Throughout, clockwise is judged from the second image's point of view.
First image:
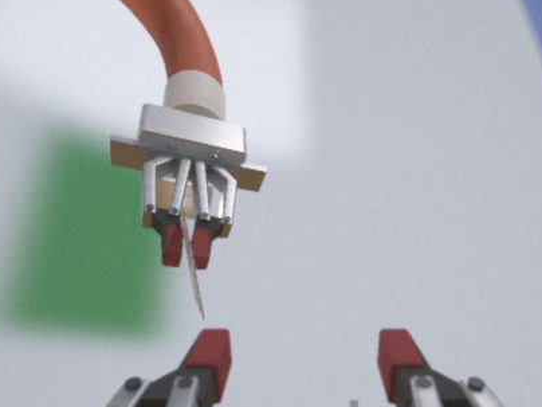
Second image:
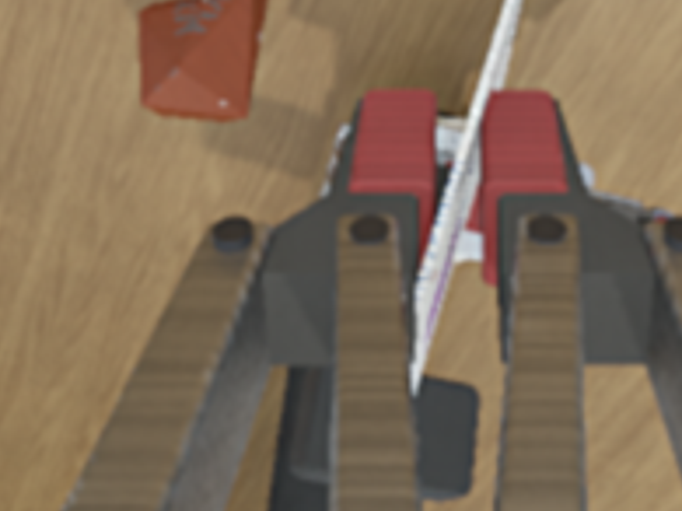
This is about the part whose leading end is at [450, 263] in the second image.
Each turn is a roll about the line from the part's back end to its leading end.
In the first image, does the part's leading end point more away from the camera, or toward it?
toward

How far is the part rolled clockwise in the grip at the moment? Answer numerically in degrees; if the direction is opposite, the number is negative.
+17

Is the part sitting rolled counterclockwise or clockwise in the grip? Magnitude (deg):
clockwise, 17 degrees
